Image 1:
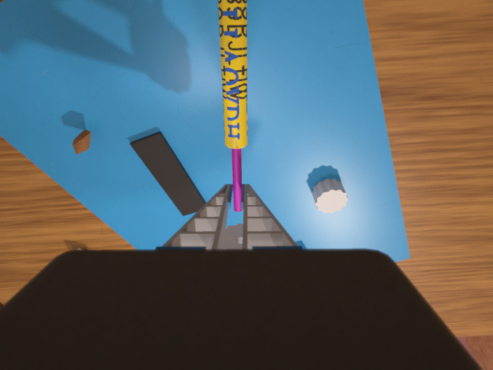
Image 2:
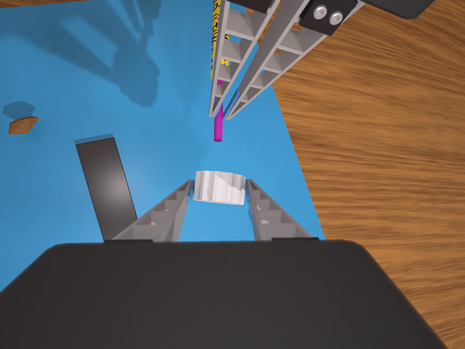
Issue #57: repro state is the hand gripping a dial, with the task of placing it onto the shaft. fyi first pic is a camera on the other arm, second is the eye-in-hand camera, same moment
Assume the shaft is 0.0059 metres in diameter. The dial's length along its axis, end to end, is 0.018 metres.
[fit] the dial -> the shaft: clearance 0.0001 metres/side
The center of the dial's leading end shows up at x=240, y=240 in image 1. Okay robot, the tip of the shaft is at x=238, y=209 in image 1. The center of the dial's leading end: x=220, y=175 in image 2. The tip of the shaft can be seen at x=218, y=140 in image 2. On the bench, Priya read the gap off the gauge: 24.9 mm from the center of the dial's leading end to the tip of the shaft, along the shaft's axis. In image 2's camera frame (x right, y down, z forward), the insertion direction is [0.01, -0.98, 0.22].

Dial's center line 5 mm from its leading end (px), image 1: x=240, y=245
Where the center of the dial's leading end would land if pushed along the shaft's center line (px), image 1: x=240, y=212

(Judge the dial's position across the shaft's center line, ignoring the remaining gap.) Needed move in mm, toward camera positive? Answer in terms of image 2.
-2.5 mm
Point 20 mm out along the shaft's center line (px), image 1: x=238, y=232
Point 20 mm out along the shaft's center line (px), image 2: x=217, y=168
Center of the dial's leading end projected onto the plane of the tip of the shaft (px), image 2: x=221, y=139
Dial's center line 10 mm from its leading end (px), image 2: x=219, y=190

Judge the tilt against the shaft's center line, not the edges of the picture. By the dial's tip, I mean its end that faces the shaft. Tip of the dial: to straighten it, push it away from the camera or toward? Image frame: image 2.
Away

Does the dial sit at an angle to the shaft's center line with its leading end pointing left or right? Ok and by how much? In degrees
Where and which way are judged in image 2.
5° right

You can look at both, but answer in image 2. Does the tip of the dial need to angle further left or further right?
Further left

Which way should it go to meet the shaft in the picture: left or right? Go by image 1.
Left

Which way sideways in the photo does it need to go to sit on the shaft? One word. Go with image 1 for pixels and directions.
left
